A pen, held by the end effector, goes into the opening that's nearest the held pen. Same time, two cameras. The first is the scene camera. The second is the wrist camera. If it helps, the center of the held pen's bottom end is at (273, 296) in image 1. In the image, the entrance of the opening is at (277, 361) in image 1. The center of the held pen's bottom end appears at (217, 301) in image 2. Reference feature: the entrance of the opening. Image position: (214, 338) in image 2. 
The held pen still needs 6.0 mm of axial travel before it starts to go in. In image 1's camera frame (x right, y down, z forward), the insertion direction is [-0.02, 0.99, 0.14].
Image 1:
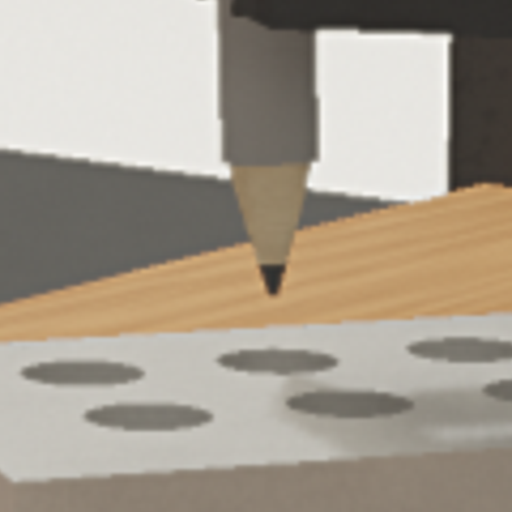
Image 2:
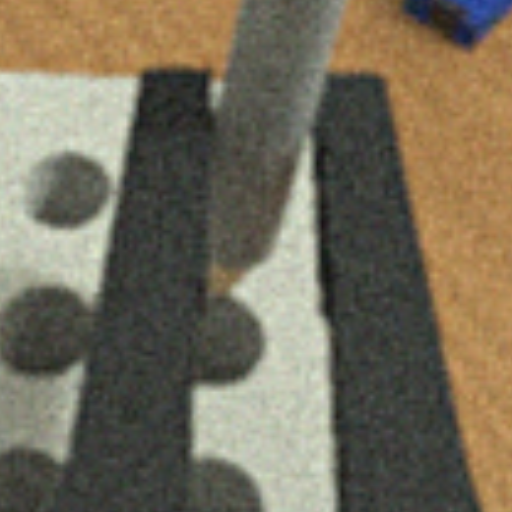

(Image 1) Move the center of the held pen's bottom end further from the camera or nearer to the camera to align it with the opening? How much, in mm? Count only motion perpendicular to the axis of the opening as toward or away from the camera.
further, 0.2 mm
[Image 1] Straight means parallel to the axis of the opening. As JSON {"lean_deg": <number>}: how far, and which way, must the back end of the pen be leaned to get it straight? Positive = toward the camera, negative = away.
{"lean_deg": 6}
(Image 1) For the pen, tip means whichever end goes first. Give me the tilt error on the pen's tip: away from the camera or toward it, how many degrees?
Toward the camera, 6°
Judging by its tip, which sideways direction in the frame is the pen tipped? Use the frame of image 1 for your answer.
Right
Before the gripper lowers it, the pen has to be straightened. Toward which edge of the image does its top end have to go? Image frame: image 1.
Right
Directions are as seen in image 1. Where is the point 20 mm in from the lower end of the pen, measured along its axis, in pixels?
(268, 76)
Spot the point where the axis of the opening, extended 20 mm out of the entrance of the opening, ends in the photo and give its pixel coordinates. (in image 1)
(281, 144)
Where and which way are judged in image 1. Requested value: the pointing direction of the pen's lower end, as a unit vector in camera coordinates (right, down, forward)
[0.02, 1.00, 0.04]
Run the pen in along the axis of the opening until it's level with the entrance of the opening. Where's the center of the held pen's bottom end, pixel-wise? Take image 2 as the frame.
(214, 334)
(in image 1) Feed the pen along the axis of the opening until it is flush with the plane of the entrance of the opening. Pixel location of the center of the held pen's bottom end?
(272, 361)
